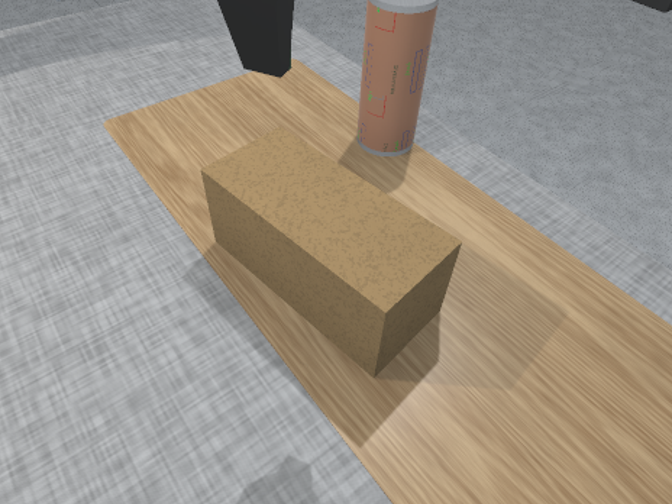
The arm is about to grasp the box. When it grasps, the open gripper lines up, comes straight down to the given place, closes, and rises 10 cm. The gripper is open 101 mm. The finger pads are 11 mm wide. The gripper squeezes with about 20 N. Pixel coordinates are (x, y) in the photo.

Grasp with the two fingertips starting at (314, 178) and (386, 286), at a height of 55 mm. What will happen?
A finger hits the box on the way in.
